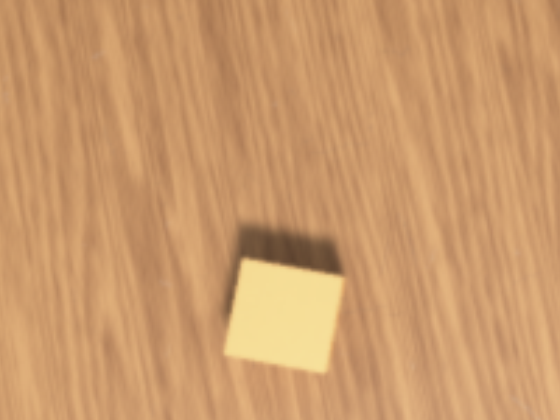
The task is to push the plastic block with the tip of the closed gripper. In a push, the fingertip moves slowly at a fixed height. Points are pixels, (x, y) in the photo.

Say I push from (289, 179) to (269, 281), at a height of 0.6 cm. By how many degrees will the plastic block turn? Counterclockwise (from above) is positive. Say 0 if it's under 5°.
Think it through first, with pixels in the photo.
In the photo, it goes mostly down.
The center of mass is at (286, 315).
The push's line passes left of the center of mass.
Pushing down, left of the center of mass, turns it counterclockwise.
Answer: 23
